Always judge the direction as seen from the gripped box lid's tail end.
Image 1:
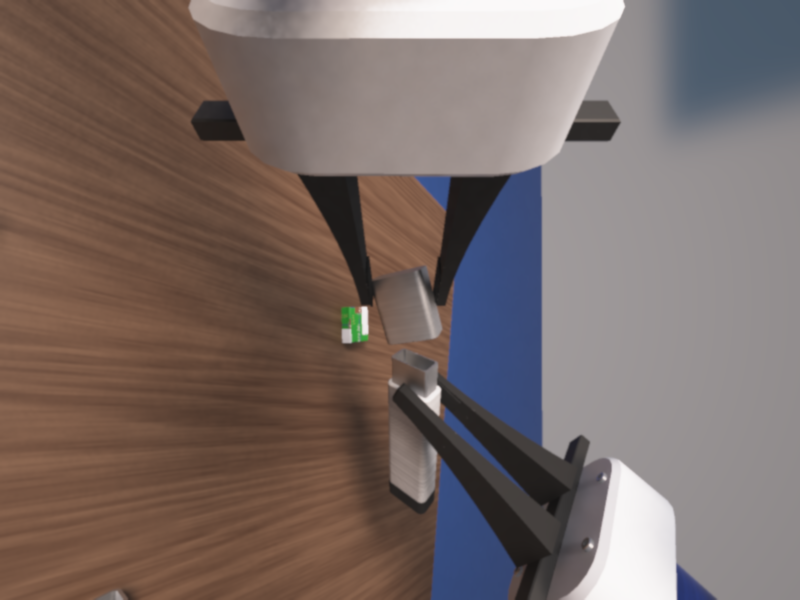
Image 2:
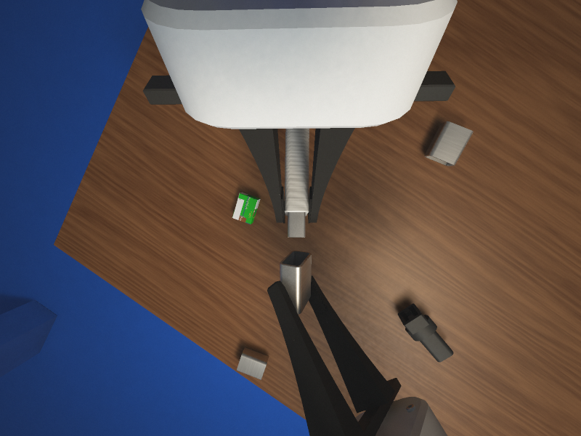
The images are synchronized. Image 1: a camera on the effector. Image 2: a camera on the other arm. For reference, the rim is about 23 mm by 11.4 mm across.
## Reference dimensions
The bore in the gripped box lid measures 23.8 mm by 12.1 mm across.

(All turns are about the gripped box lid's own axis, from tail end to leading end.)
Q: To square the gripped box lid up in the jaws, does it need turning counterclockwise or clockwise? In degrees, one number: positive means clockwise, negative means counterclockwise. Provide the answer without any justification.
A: -19
